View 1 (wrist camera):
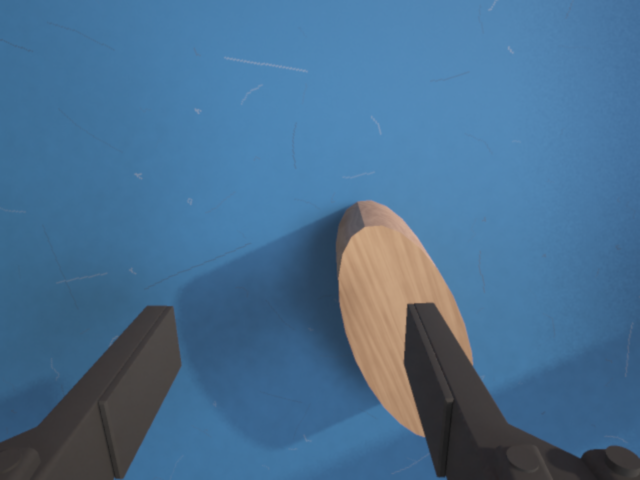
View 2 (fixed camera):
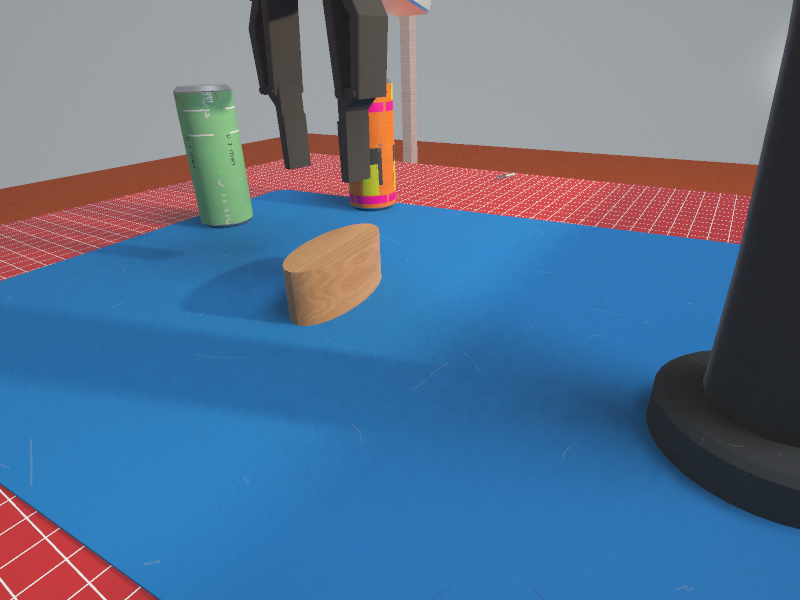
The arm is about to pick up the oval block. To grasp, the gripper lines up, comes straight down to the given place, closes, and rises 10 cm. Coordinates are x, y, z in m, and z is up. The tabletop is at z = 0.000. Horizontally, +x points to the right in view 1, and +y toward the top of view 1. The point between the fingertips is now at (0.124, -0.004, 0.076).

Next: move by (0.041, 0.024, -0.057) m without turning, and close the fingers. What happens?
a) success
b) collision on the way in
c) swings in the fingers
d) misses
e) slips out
e

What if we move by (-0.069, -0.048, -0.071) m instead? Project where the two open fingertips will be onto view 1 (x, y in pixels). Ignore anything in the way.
(93, 342) and (227, 341)

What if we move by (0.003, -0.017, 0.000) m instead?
(192, 385) and (409, 384)

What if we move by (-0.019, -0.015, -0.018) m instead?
(145, 346) and (337, 344)

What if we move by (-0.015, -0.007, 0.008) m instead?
(119, 372) and (354, 370)

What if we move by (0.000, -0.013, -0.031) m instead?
(209, 320) and (387, 318)

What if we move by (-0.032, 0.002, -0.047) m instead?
(133, 267) and (300, 265)

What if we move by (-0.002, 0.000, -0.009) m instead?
(179, 319) and (391, 317)
